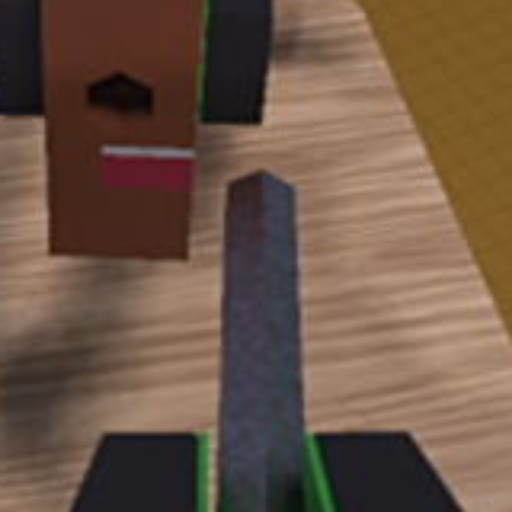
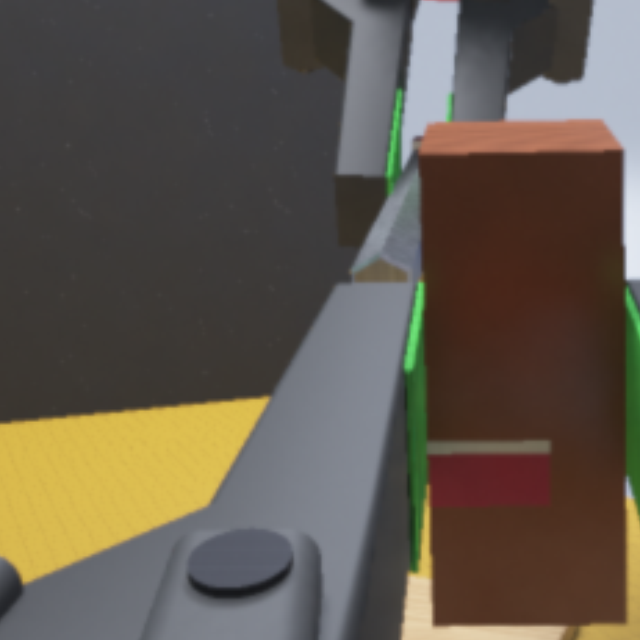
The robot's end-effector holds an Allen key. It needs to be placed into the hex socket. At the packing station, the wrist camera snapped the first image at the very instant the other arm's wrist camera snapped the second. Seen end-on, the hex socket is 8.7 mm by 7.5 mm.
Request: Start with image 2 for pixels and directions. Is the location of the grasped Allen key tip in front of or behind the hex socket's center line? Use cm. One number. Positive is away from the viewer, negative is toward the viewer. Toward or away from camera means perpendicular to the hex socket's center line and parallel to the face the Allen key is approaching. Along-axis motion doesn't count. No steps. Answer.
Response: 0.33

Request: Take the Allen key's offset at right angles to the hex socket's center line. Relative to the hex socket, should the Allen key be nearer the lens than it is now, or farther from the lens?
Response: Nearer

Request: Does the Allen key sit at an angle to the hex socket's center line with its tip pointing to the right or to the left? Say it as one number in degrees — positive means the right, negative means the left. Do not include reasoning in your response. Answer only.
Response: -2

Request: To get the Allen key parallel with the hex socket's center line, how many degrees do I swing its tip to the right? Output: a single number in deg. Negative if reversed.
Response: 2

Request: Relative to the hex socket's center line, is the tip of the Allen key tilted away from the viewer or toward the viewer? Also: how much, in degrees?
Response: 0 degrees

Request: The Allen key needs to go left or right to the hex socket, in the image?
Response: Right

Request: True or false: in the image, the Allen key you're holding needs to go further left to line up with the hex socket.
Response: False

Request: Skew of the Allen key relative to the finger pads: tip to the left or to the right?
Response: Left
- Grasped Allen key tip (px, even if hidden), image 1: (259, 196)
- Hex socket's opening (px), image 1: (118, 104)
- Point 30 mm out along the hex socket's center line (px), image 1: (102, 291)
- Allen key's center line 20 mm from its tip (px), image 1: (259, 336)
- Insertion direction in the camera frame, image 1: [0.02, -0.62, 0.78]
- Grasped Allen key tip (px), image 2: (381, 287)
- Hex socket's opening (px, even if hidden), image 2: (520, 310)
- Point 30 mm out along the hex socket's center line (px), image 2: (510, 231)
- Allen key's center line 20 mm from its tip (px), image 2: (400, 239)
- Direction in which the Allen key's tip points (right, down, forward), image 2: [-0.06, 0.12, -0.99]
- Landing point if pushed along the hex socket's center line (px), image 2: (369, 329)
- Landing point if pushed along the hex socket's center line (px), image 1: (254, 122)

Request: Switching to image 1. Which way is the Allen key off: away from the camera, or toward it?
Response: away

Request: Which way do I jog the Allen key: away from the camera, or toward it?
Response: toward
